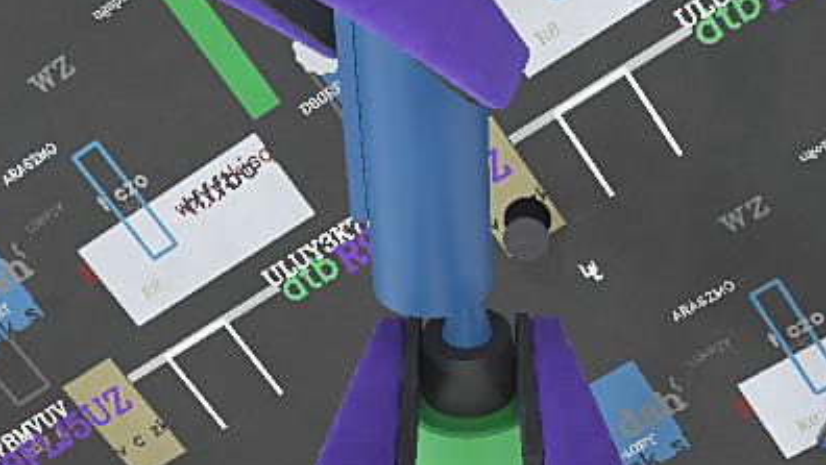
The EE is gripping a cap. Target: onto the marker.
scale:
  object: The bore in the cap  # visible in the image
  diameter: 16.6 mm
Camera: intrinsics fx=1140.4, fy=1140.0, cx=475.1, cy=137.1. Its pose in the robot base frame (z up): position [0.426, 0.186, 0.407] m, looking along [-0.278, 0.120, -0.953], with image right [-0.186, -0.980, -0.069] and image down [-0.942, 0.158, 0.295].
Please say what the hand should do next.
Move the cap 5.0 mm to the right and 1.4 mm nearer to the camera. Then push it straight on.
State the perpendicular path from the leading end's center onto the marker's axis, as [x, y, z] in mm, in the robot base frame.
[-1.0, -5.1, 0.8]
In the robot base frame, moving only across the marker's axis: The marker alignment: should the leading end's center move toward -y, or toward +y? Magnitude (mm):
5.1 mm -y
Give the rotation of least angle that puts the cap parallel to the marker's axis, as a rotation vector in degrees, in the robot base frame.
[0, 0, 0]
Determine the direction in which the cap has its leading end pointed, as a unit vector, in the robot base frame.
[-0.97, 0.17, -0.17]
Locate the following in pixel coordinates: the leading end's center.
[433, 284]
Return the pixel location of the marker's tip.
[465, 295]
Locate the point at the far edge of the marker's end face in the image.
[465, 286]
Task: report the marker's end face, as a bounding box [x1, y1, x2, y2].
[450, 286, 481, 304]
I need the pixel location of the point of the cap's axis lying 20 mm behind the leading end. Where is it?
[427, 172]
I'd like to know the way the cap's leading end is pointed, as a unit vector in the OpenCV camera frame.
[0.02, 0.89, 0.45]
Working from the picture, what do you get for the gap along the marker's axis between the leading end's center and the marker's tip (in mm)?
1.4
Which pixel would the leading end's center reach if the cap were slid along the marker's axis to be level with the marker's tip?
[433, 291]
